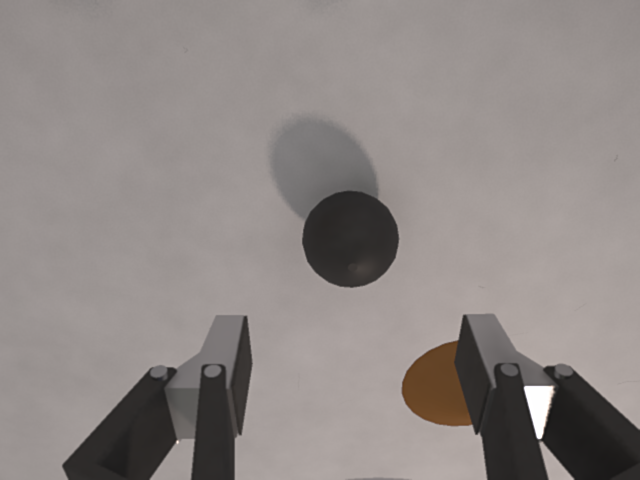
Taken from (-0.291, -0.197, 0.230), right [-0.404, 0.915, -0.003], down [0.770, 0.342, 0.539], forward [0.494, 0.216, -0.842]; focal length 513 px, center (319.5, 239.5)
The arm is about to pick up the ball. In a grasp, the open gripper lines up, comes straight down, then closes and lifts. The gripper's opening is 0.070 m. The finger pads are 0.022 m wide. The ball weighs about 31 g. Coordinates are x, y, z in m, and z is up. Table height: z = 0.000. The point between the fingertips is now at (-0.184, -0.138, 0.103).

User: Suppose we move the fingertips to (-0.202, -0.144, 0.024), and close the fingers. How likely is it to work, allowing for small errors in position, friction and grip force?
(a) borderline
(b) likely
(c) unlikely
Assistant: c

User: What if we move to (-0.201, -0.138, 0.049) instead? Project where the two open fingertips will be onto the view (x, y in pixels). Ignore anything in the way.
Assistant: (279, 220) and (450, 219)

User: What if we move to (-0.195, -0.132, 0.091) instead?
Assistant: (280, 299) and (482, 298)

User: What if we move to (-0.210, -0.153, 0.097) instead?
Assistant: (232, 257) and (454, 256)

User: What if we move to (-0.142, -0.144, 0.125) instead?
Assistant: (183, 464) and (389, 463)

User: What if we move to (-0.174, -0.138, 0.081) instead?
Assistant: (248, 317) and (431, 316)

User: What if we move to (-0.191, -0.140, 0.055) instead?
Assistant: (263, 244) and (435, 243)
